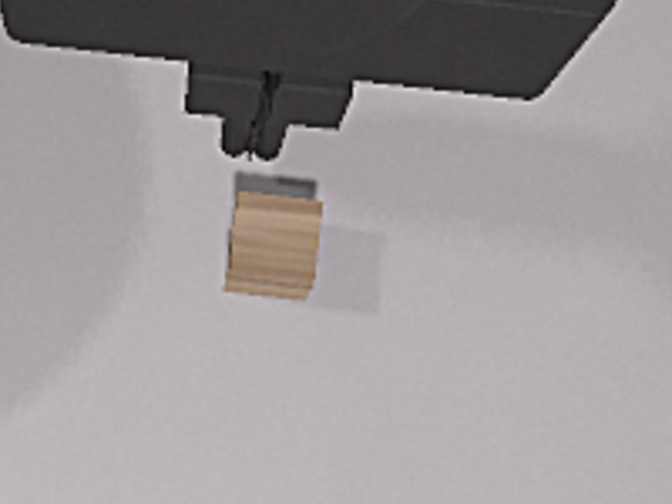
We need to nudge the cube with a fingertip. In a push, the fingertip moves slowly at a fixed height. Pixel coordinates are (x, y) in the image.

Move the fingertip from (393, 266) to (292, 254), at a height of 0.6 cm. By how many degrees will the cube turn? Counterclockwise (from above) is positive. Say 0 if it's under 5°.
0

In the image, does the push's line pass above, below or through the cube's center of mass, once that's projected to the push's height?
Through it

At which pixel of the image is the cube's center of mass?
(272, 247)
